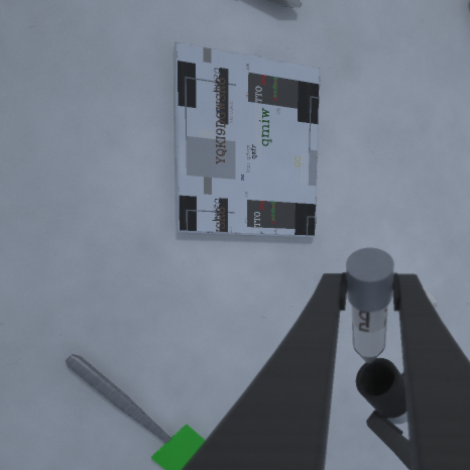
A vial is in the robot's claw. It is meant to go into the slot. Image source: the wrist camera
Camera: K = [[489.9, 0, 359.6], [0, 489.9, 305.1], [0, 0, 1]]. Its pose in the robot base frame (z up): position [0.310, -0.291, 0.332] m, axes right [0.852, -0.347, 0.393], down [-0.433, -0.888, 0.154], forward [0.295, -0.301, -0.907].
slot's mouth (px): (376, 378)
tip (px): (369, 360)
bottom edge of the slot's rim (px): (377, 395)
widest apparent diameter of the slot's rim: 36 px
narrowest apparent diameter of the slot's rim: 31 px
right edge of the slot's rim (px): (393, 375)
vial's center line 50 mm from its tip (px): (370, 266)
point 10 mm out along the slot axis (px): (368, 368)
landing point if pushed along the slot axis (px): (382, 377)
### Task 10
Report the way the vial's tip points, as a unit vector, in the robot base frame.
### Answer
[-0.05, -0.81, -0.59]
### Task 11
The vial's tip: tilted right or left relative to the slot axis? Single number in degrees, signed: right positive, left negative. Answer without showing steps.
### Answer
-19
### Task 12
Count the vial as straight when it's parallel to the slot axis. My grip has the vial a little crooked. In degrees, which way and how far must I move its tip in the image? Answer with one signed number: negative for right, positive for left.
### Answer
-19°
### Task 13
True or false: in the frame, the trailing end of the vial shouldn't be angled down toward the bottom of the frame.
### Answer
False
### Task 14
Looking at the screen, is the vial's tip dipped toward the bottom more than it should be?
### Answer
Yes
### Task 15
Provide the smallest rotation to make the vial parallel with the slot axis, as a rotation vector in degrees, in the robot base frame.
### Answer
[-3, -12, 17]
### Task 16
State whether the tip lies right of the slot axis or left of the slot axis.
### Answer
right
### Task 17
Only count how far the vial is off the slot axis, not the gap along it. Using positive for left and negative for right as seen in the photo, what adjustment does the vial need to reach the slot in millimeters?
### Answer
+2.7 mm
